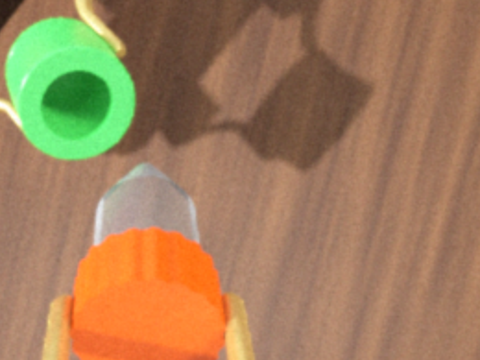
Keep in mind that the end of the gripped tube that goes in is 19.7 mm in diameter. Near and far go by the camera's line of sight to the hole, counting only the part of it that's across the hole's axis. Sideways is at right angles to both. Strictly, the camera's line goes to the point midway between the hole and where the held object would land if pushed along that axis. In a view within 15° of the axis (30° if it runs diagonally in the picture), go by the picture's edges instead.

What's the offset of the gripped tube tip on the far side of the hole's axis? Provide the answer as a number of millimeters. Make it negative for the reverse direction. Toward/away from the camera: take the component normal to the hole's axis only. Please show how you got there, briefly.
Tip at (145, 172), hole at (77, 106)
Gap along the axis ≈ 48.4 mm
Pushed straight in, it lands at (95, 89)
Its miss has a component of 6.6 px to the near side
Scale that way ≈ 3.38 px/mm
Offset = 6.6 / 3.38 = 2.0 mm
Answer: -2.0
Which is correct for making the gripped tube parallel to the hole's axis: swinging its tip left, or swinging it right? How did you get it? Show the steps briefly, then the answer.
Tip at (145, 172)
50 mm back along its center line: (148, 337)
If it were straight, that would be at (234, 323)
The difference has a component of 82.5 px left
At about 6.31 px/mm, that's 82.5 / 6.31 = 13.1 mm
Its tail end leans asin(13.1 / 50) = 15° that way, so its tip points right
Answer: left
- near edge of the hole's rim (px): (60, 75)
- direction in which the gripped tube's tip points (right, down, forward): [-0.02, -0.63, 0.78]
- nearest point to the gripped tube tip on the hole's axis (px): (122, 194)
